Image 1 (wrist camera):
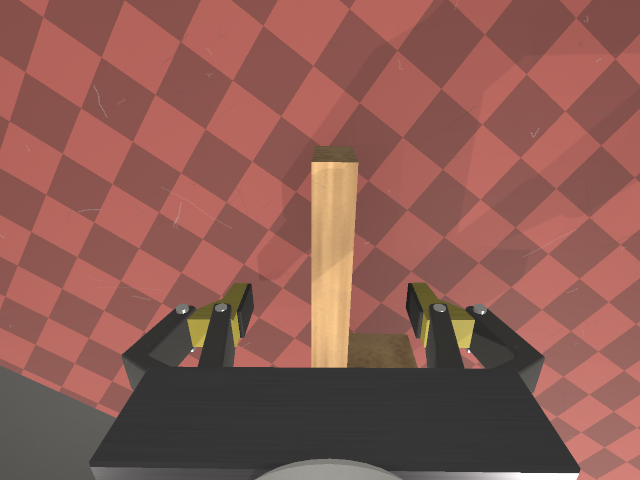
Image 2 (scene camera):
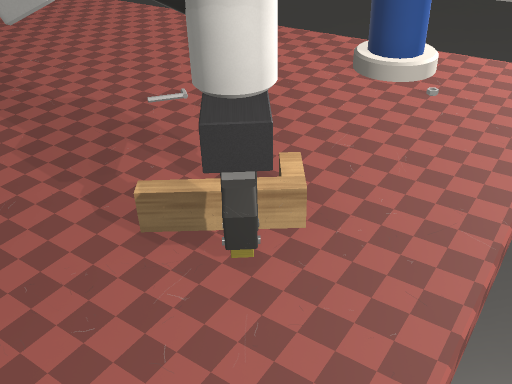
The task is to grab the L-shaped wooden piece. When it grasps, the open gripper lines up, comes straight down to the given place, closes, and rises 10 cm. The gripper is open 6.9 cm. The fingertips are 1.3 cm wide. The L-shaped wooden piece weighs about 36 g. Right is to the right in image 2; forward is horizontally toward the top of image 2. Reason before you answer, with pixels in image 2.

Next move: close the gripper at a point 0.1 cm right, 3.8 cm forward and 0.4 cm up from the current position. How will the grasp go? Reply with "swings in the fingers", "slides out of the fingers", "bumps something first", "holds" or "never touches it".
Open fingertips: (242, 154) and (244, 206)
Their height above the table: 1.0 cm
Way in: a finger hits the L-shaped wooden piece at (253, 181).
Answer: bumps something first
